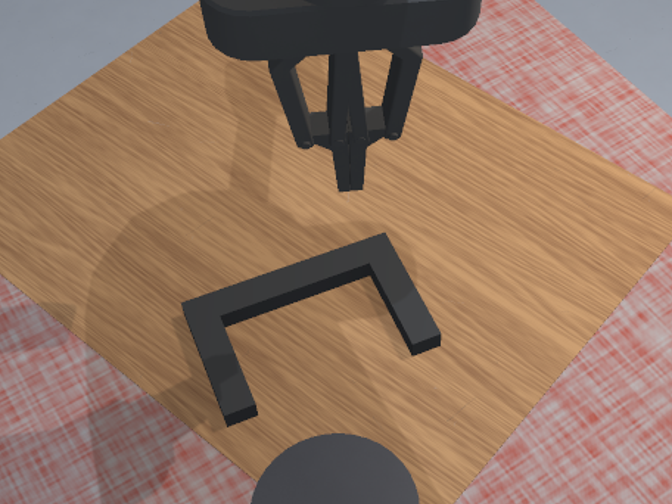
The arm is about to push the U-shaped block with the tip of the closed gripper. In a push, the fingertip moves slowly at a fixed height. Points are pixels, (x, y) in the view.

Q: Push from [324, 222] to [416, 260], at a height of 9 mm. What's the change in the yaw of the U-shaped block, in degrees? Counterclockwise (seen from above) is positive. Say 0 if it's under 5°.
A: -15
